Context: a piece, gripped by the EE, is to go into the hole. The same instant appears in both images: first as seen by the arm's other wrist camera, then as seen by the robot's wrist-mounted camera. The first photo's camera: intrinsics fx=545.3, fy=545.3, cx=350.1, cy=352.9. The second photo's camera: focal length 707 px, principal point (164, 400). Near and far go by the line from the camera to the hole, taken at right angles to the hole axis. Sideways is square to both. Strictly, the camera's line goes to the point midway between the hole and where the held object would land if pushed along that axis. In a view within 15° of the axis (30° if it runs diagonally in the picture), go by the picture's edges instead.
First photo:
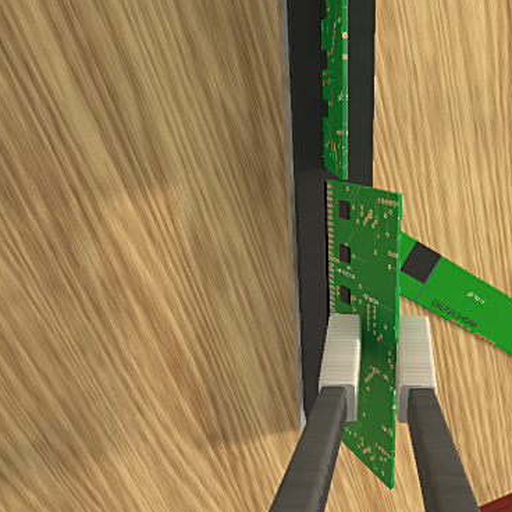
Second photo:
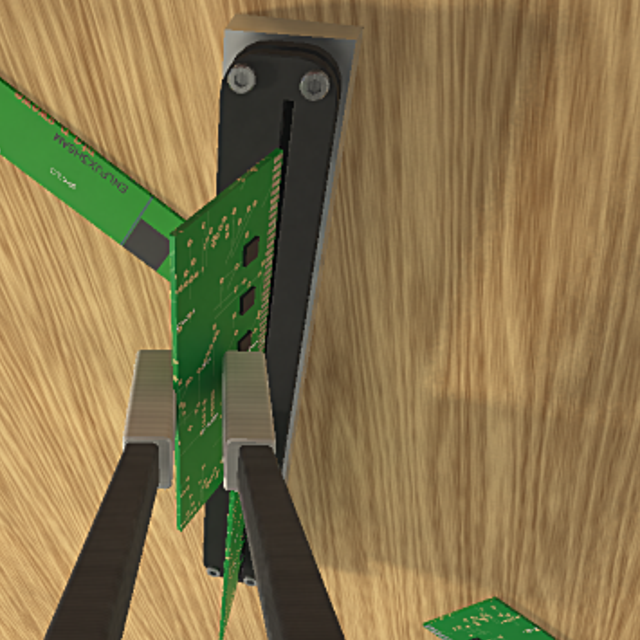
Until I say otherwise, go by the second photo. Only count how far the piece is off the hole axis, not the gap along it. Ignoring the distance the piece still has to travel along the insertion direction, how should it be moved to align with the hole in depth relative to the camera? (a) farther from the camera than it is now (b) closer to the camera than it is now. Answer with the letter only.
b
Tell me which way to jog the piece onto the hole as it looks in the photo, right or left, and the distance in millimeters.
Left, 2.2 millimeters
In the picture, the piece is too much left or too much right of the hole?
Too much right
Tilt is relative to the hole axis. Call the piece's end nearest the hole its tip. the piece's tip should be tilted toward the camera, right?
no
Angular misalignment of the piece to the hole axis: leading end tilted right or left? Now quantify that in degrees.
18 deg right
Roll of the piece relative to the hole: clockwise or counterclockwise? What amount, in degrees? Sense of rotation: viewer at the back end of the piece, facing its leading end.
0 deg
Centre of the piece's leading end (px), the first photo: (331, 318)
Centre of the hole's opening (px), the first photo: (329, 311)
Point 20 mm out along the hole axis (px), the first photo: (338, 330)
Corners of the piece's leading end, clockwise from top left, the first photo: (326, 187), (330, 187), (336, 426), (332, 427)
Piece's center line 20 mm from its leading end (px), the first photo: (359, 335)
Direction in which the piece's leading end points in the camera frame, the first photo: [-0.49, -0.35, 0.80]
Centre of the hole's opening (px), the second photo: (270, 275)
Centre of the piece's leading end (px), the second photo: (264, 320)
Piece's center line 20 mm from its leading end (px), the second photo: (224, 362)
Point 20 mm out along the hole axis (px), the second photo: (256, 317)
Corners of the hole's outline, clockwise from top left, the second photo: (283, 108), (293, 109), (261, 394), (254, 393)
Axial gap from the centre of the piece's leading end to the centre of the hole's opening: 16.4 mm
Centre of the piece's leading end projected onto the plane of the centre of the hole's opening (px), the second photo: (275, 285)
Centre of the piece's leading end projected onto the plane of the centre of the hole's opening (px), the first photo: (325, 303)
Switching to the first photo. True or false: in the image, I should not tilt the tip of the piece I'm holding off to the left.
True
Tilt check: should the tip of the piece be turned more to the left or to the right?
right
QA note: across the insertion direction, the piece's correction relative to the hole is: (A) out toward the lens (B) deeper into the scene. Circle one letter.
B
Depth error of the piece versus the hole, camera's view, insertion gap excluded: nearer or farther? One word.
nearer
